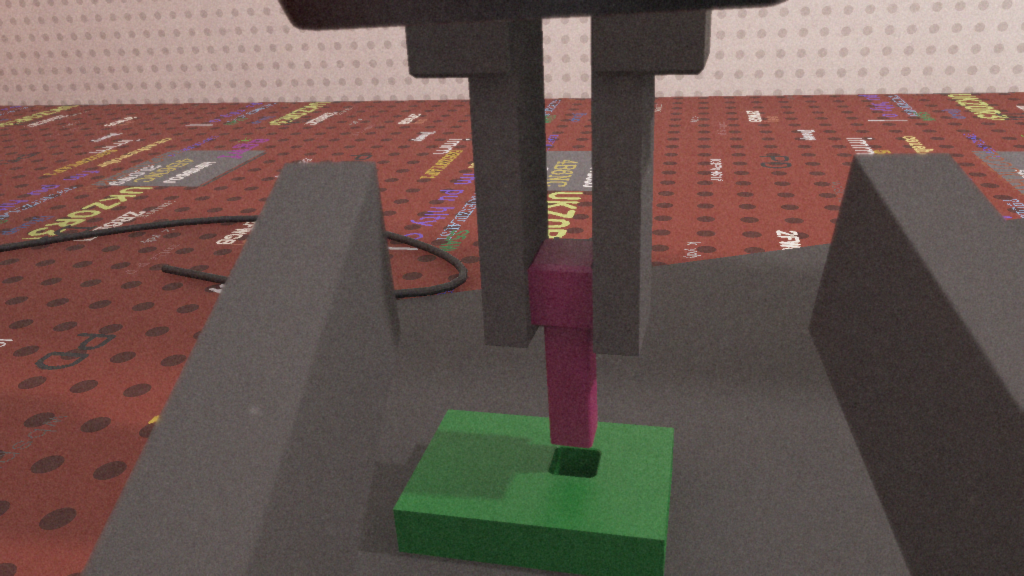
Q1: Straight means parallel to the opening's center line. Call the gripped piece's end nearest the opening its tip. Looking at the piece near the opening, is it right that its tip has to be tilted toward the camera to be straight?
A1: Yes

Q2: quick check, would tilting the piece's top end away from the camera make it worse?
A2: no

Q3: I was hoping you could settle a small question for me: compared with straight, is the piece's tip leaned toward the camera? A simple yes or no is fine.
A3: No

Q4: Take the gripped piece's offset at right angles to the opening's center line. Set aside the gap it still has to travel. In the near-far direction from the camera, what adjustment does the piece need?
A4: Move it nearer the camera.

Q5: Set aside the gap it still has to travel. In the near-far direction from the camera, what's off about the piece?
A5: It's too far from the camera.

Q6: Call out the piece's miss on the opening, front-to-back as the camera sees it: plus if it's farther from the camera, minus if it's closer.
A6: +1 mm
